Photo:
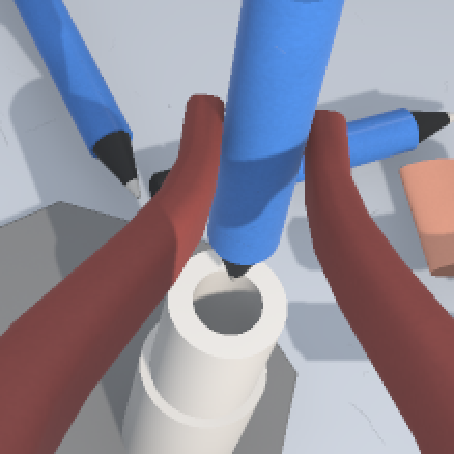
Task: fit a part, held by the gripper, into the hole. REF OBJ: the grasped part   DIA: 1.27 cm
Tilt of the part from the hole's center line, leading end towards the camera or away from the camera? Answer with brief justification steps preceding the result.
Leading end at (234, 279)
50 mm back along its center line: (266, 127)
If it were straight, that would be at (292, 122)
The difference has a component of 12.7 px towards the camera
At about 5.37 px/mm, that's 12.7 / 5.37 = 2.4 mm
Its rear end leans asin(2.4 / 50) = 3° that way, so its leading end points away from the camera
So: Away
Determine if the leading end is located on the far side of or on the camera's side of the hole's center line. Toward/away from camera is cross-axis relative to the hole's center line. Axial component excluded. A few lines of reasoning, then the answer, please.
Leading end at (234, 279), hole at (228, 302)
Gap along the axis ≈ 4.1 mm
Pushed straight in, it lands at (230, 289)
Its miss has a component of 12.7 px away from the camera
Scale that way ≈ 4.75 px/mm
Offset = 12.7 / 4.75 = 2.7 mm
So: Far side
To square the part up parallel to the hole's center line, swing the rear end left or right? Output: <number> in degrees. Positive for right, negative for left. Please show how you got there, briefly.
Leading end at (234, 279)
50 mm back along its center line: (266, 127)
If it were straight, that would be at (292, 122)
The difference has a component of 22.9 px left
At about 6.77 px/mm, that's 22.9 / 6.77 = 3.4 mm
Its rear end leans asin(3.4 / 50) = 4° that way, so its leading end points right
So: 4
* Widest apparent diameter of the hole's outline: 71 px
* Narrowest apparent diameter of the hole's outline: 63 px
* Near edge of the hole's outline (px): (216, 332)
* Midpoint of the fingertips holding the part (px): (264, 120)
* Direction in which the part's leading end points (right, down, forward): [-0.09, 0.55, 0.83]
